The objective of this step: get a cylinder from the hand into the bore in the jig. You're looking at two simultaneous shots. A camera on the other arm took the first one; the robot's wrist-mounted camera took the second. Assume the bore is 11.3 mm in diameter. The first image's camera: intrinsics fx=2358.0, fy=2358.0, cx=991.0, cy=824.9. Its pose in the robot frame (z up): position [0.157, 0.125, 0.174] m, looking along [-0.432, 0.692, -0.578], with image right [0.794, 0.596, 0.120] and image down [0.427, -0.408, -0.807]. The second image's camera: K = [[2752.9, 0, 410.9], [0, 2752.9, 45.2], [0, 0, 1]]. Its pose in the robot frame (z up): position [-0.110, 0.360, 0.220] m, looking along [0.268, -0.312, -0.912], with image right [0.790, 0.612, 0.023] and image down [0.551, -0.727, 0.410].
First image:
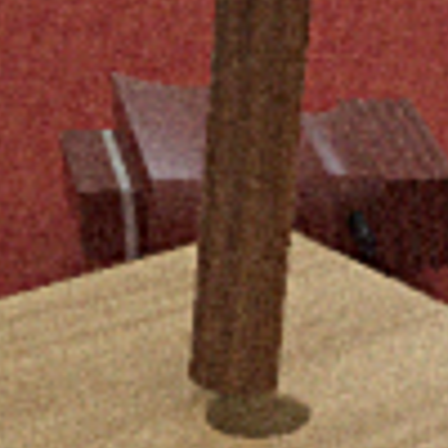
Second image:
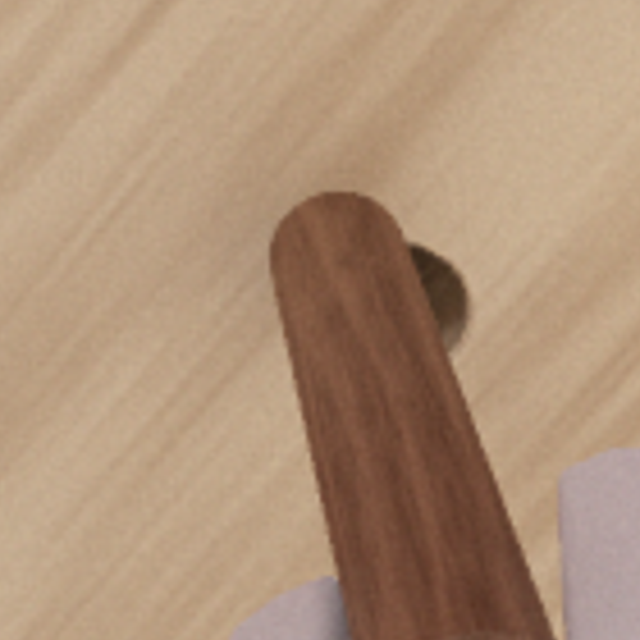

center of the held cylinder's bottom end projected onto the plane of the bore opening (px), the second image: (337, 249)
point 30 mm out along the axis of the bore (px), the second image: (399, 550)
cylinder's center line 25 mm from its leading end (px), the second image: (375, 385)
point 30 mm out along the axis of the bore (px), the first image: (240, 161)
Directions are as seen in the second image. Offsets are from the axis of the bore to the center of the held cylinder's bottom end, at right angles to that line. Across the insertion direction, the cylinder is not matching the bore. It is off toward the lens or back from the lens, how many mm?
Toward the lens, 5.3 mm.
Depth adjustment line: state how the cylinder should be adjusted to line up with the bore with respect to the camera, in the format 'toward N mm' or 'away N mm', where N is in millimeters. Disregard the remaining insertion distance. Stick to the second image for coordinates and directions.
away 5.3 mm
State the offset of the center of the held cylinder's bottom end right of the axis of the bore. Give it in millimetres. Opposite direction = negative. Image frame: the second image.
-3.8
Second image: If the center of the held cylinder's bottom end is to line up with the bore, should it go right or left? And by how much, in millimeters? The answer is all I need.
3.8 mm right
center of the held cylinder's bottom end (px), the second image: (337, 257)
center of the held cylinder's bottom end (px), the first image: (233, 381)
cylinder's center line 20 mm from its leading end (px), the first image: (246, 211)
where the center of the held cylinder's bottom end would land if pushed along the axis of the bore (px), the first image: (233, 390)
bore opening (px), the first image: (256, 414)
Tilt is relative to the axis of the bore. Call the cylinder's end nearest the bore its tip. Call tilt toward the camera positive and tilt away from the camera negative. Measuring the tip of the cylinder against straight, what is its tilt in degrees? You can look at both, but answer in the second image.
-10°
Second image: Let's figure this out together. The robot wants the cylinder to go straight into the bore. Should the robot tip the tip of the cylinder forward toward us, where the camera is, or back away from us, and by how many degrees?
Forward toward us, 10 degrees.
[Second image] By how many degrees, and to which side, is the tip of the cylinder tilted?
6° to the left
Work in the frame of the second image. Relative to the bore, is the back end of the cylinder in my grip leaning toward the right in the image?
Yes
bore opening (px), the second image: (391, 313)
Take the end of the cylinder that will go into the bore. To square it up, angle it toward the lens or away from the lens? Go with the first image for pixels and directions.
Away from the lens
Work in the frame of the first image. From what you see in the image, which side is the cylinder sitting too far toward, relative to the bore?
The left
